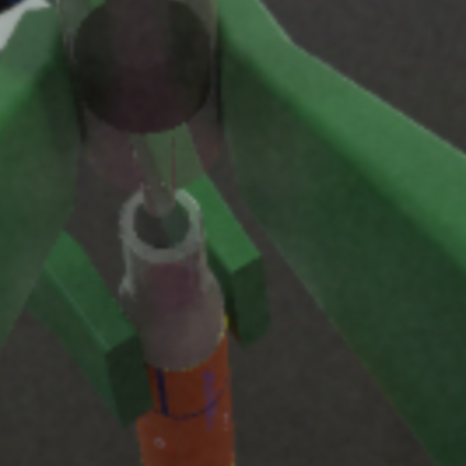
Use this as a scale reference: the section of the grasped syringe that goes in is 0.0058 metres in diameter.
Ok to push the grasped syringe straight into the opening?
Yes. It's lined up and straight, so push it straight in.
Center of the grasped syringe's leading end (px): [159, 201]
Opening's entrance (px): [161, 221]
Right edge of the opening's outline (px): [190, 218]
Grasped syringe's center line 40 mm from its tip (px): [137, 10]
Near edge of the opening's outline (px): [164, 248]
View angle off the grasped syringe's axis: 32.5°
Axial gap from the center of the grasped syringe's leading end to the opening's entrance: 5 mm
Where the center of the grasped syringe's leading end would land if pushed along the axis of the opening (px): [161, 221]
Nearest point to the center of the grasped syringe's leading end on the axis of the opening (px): [159, 201]
